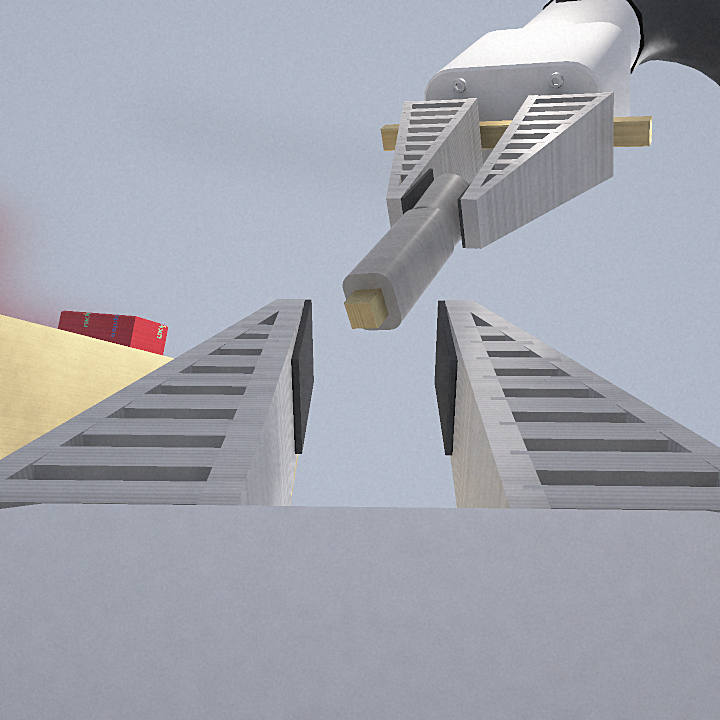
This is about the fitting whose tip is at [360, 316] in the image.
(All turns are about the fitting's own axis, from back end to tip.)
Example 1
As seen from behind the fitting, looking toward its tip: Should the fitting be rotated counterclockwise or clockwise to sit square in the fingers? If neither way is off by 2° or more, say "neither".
Counterclockwise
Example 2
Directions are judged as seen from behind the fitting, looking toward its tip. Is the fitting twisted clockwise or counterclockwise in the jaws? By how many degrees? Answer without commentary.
7° clockwise
